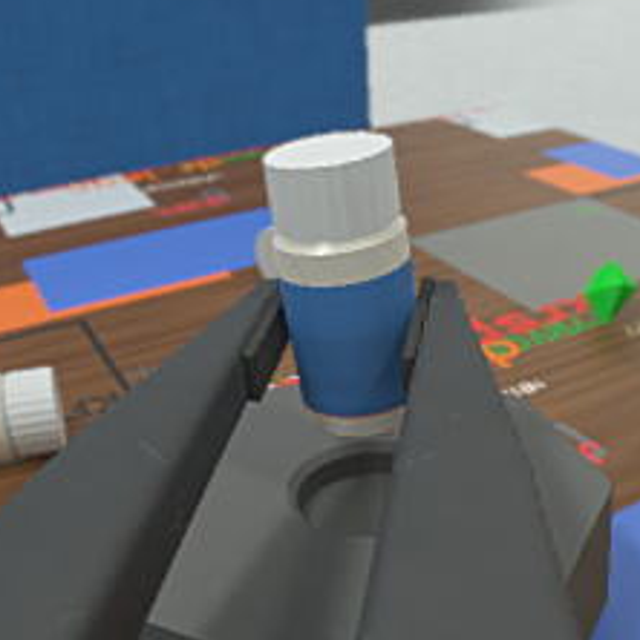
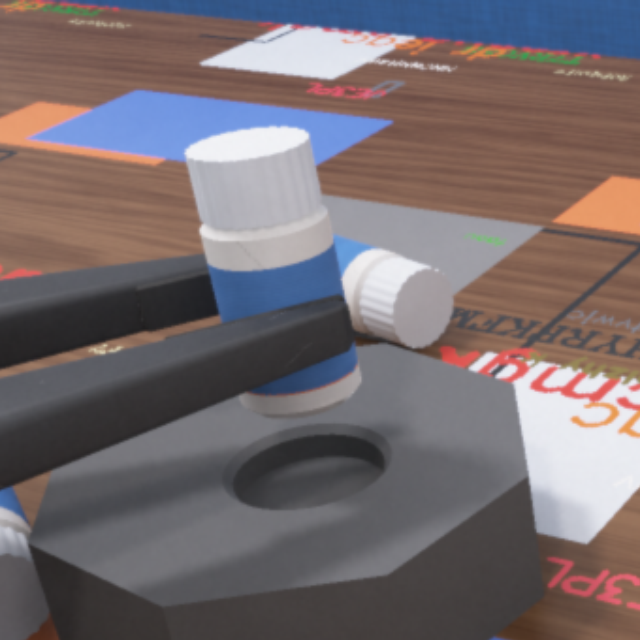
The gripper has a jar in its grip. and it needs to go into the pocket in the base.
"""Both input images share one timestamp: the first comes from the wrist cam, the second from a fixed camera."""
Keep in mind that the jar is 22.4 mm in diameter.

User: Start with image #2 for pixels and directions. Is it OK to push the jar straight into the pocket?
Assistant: Not yet. Tilt the jar's upper end 5 degrees towards the camera, pivoting on its bottom. Then slide it straight in.
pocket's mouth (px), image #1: (373, 485)
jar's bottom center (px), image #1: (369, 414)
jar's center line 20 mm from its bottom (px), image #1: (352, 313)
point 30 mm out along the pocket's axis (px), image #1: (361, 339)
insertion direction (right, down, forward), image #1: [0.00, 0.94, 0.34]
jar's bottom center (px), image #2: (303, 398)
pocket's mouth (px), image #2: (307, 464)
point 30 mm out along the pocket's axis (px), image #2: (278, 325)
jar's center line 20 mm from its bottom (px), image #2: (281, 299)
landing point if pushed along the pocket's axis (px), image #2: (316, 462)
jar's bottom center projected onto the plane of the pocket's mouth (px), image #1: (374, 480)
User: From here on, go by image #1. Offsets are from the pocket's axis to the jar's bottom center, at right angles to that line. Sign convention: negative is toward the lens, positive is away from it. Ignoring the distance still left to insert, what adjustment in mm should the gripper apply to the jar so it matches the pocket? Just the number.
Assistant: -1.7
